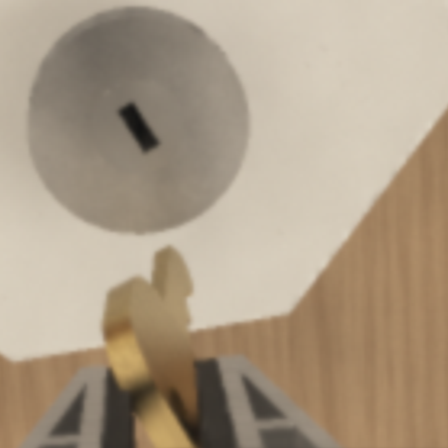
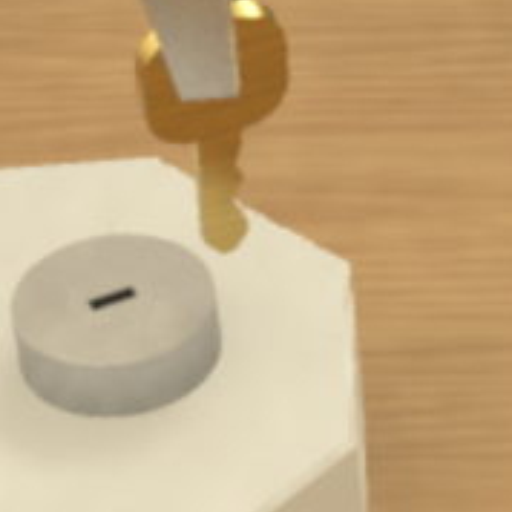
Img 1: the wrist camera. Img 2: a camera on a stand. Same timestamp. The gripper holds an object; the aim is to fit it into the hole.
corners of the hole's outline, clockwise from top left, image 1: (116, 110), (132, 100), (160, 144), (144, 154)
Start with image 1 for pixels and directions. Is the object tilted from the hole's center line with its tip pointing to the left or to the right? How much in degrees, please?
6° right
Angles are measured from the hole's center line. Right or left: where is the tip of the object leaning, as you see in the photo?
right
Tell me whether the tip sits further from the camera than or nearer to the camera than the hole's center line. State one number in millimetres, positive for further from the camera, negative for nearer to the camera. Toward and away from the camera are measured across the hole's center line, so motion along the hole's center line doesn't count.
17.3
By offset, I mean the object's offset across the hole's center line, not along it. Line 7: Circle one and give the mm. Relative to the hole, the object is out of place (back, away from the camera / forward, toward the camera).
Back, away from the camera, 17.3 mm
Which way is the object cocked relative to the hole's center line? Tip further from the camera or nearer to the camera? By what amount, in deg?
2° nearer
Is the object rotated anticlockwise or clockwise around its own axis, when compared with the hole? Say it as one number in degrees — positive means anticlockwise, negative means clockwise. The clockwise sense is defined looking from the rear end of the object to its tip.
-3
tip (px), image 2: (226, 247)
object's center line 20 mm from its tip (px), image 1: (170, 324)
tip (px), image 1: (175, 261)
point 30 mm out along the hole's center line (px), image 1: (151, 184)
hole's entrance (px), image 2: (112, 298)
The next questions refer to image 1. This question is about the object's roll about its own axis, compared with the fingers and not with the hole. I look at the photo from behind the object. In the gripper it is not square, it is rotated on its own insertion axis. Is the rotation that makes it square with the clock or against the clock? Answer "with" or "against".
with
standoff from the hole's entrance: 6.7 mm
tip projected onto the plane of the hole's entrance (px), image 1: (171, 246)
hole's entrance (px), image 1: (138, 127)
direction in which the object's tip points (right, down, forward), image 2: [0.00, 0.67, 0.74]
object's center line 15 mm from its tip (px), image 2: (220, 173)
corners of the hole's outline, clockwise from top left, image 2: (86, 301), (131, 286), (138, 296), (93, 311)
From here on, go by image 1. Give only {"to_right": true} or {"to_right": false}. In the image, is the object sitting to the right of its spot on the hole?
{"to_right": true}
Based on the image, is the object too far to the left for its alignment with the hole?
No
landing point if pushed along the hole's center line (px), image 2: (230, 282)
